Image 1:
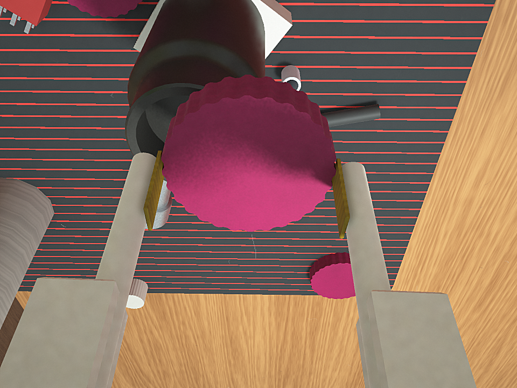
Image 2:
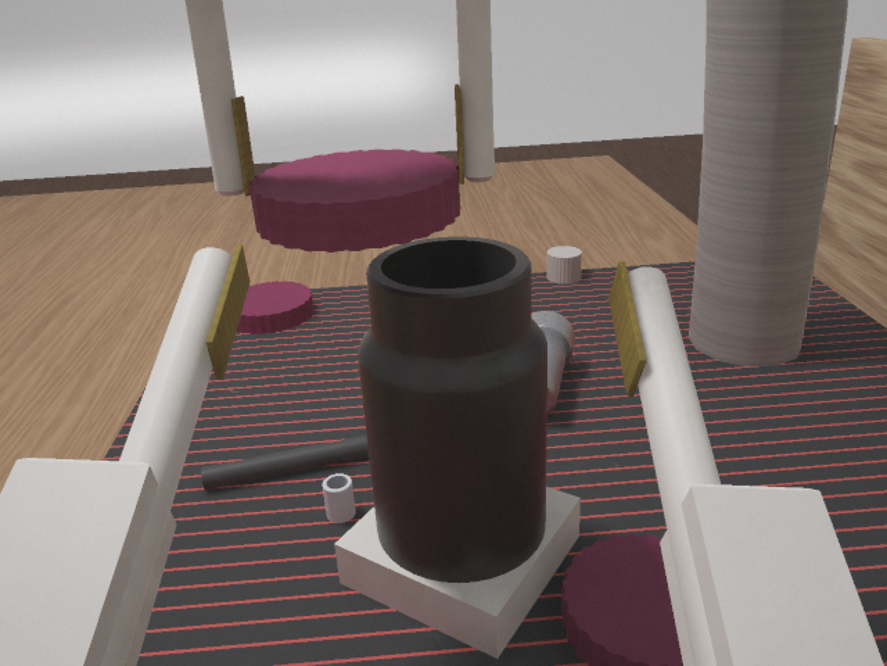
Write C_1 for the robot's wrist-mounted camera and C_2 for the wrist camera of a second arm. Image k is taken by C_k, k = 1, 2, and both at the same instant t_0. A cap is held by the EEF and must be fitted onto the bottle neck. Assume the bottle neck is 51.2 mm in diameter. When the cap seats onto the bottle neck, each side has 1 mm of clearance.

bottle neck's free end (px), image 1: [188, 141]
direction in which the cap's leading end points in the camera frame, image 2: [0.06, 0.90, 0.43]
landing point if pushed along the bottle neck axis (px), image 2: [366, 282]
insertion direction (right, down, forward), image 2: [0.05, 0.90, 0.42]
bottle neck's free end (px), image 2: [448, 262]
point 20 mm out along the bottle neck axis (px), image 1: [181, 173]
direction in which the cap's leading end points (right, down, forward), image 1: [0.00, -0.68, 0.74]
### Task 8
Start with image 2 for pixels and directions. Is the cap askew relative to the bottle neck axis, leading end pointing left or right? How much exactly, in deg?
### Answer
right, 1 deg
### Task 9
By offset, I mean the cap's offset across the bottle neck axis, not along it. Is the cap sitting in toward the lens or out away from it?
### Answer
in
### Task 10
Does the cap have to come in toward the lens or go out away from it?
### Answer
out
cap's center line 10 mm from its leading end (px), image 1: [249, 168]
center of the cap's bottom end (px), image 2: [359, 216]
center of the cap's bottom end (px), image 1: [249, 149]
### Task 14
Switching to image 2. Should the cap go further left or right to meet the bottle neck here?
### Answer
right
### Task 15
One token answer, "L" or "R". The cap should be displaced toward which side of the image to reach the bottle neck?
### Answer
R
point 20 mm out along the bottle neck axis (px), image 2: [445, 199]
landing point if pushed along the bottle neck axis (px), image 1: [250, 118]
